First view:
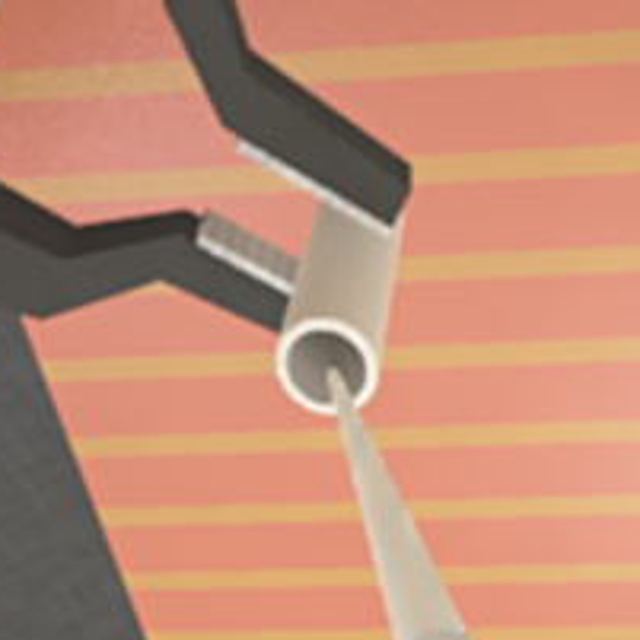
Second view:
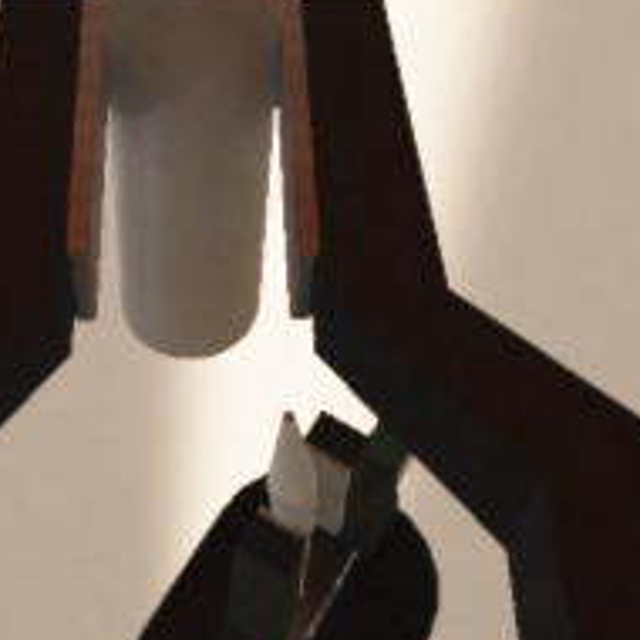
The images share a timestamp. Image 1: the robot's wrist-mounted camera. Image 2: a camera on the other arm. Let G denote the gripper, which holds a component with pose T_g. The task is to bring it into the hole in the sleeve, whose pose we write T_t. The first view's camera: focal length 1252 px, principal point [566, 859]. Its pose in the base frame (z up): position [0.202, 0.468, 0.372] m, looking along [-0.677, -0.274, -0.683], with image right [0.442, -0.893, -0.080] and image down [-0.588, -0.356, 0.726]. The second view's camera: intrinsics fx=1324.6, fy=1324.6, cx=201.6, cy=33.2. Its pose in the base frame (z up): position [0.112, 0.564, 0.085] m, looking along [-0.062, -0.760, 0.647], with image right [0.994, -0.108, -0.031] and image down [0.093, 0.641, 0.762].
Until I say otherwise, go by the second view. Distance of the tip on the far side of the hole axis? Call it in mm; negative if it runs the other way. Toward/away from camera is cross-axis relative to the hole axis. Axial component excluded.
-1.0
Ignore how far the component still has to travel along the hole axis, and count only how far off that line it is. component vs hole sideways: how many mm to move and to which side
11.7 mm, left
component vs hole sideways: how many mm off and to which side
11.7 mm, right
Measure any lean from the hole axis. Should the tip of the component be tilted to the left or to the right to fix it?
The tip should be tilted to the right.
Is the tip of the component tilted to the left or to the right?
The tip is tilted to the left.
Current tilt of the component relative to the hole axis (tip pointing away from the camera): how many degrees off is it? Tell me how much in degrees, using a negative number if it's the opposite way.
-18
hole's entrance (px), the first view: [326, 368]
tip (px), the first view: [332, 373]
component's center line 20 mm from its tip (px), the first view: [367, 467]
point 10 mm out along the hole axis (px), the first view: [319, 403]
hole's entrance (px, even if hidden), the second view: [190, 299]
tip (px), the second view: [288, 416]
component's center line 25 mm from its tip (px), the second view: [290, 451]
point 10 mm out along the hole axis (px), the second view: [190, 348]
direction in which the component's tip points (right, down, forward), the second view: [-0.07, -0.44, -0.89]
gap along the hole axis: 22.1 mm
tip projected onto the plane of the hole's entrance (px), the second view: [300, 315]
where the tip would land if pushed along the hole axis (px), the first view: [349, 294]
